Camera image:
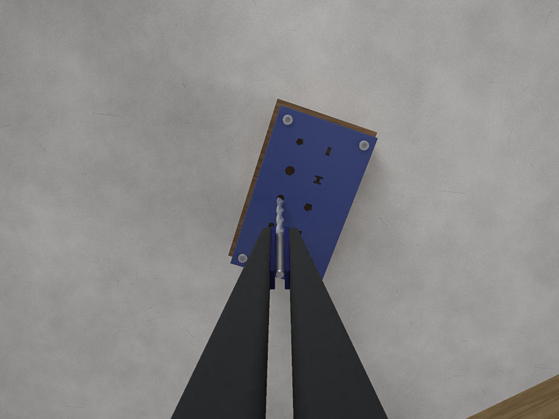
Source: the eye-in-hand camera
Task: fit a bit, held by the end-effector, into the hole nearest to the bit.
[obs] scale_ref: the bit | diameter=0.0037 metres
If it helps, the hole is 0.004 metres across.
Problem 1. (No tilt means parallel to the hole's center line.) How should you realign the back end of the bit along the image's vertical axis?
Tilt it up
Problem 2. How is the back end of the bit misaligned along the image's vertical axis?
Tilted down
